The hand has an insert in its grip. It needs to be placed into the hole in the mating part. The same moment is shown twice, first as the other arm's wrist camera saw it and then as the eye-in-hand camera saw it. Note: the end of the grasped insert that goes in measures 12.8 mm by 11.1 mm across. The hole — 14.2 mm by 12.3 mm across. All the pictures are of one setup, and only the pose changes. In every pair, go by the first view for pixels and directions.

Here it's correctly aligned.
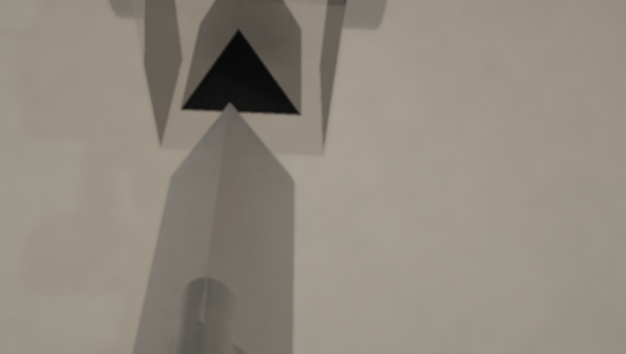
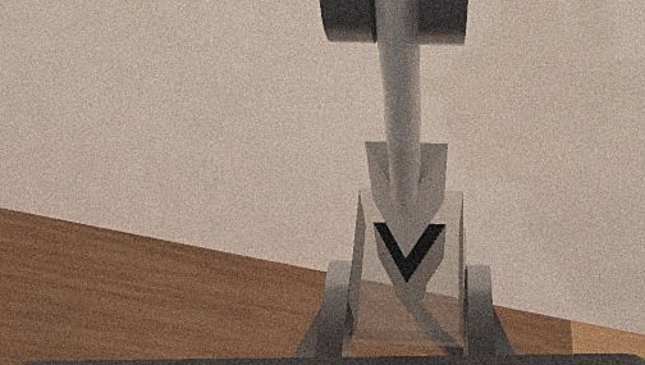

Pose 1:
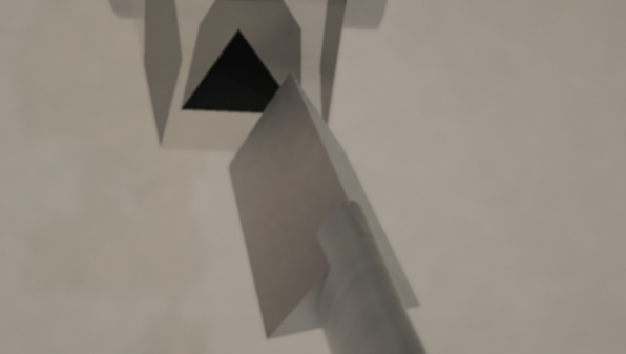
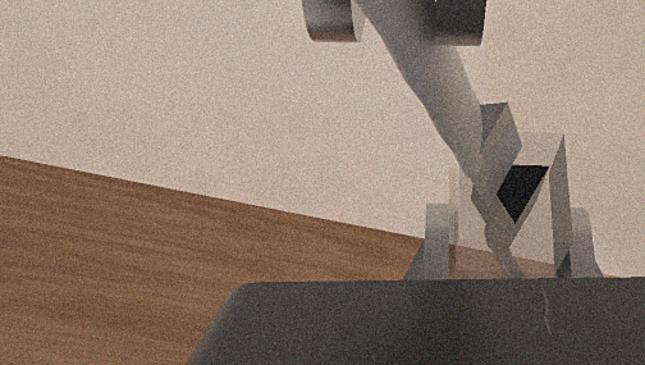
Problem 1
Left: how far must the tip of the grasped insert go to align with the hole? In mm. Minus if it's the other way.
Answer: 5.4
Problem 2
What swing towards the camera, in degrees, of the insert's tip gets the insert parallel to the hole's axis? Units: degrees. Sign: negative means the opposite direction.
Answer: 9

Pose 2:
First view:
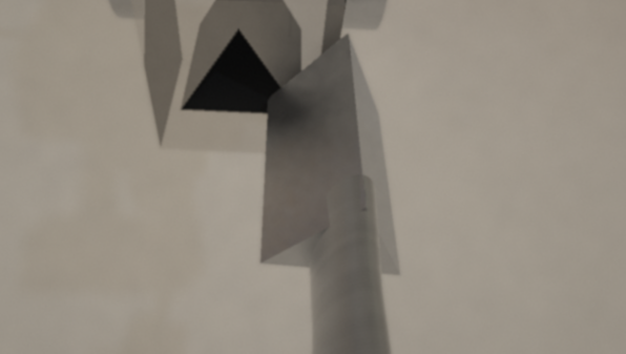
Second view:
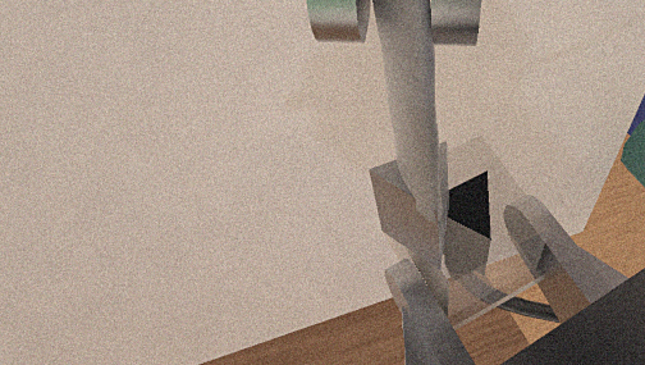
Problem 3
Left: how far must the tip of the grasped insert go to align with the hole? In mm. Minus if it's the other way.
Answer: 10.0
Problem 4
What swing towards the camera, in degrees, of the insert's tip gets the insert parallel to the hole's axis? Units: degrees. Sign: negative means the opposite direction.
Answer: -4
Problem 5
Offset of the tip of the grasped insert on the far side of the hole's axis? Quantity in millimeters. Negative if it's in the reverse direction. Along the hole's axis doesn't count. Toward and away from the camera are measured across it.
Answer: -1.8

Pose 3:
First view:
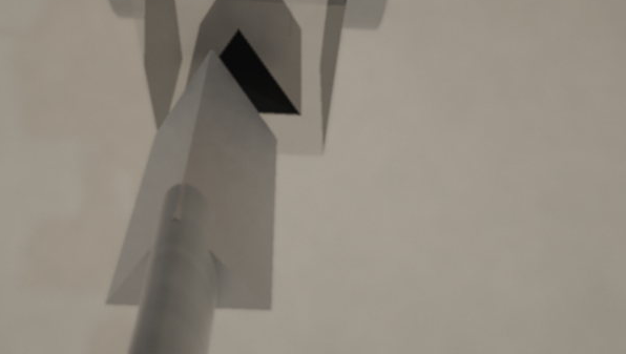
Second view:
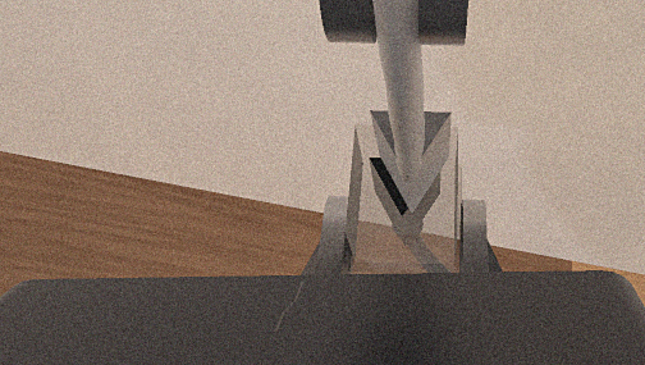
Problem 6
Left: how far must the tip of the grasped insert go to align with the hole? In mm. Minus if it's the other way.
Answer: -2.3
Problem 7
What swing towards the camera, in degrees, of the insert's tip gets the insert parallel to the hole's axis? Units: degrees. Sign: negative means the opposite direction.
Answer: 6
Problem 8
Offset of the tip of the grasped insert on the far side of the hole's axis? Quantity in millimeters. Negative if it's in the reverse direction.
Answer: -1.9
